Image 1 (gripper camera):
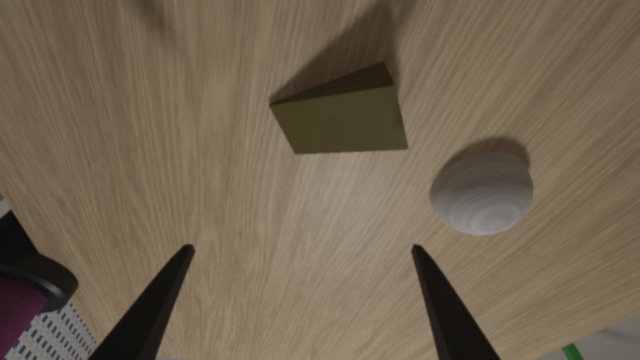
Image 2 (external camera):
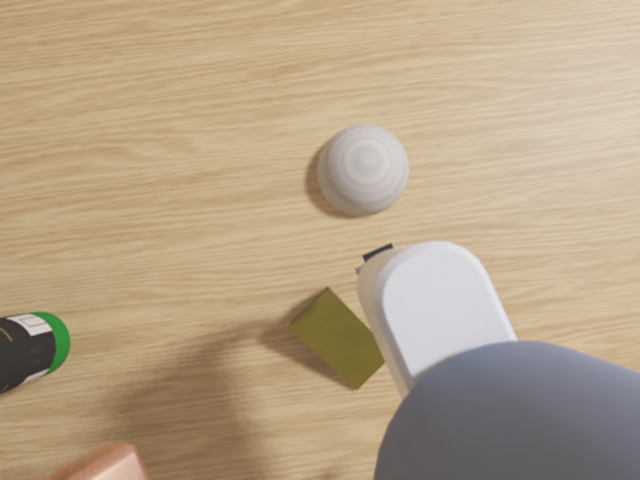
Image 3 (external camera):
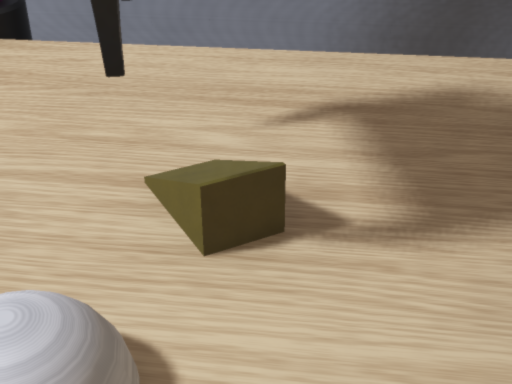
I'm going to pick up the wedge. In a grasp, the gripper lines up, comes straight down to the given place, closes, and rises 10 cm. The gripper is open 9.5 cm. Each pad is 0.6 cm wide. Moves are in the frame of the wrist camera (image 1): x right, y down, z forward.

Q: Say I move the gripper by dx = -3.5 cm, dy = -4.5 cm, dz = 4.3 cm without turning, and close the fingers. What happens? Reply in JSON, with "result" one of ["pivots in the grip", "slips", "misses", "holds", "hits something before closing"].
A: {"result": "hits something before closing"}

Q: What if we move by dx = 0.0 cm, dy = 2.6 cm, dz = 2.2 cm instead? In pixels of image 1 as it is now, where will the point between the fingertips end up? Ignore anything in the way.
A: (305, 287)

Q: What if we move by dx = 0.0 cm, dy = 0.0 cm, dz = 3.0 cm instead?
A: (305, 234)
